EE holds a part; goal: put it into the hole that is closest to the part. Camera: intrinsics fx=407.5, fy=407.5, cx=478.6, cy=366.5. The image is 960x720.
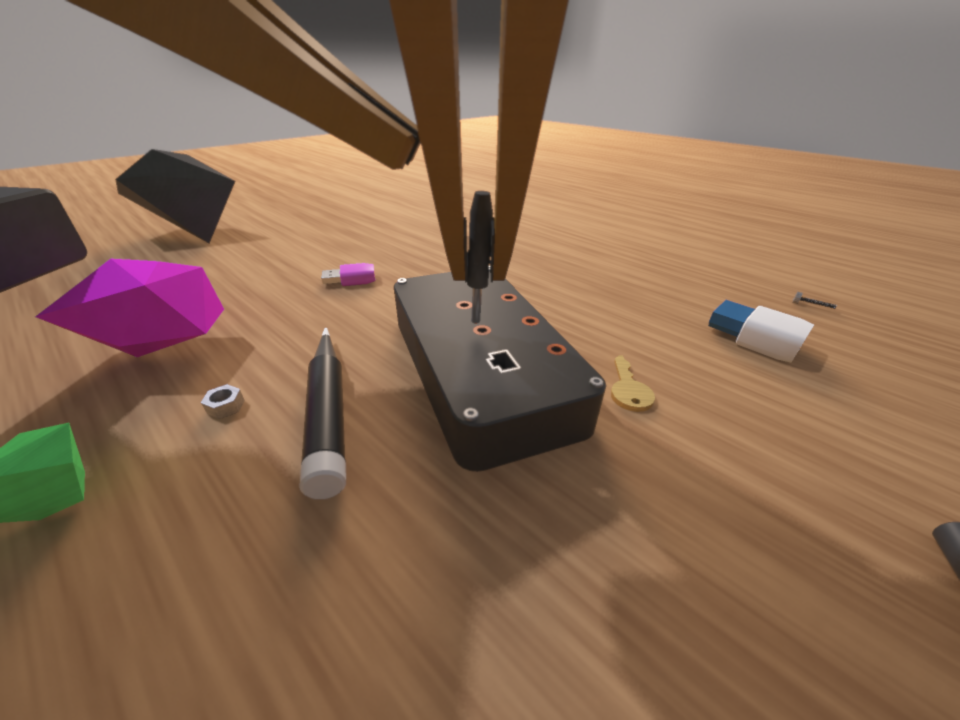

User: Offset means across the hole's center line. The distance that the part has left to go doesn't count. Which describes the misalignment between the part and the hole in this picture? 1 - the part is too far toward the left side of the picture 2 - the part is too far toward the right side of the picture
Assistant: 1
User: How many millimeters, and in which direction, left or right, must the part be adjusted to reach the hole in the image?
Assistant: 3.0 mm, right
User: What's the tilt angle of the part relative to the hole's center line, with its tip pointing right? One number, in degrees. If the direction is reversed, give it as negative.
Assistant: -2
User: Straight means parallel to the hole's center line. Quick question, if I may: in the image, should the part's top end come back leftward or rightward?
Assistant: It should come back 2° leftward.
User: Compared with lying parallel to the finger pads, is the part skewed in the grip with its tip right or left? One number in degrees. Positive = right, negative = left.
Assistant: -3
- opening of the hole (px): (482, 330)
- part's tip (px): (475, 322)
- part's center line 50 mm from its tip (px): (481, 203)
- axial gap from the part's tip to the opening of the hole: 4.7 mm
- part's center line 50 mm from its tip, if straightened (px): (476, 204)
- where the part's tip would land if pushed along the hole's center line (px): (475, 331)
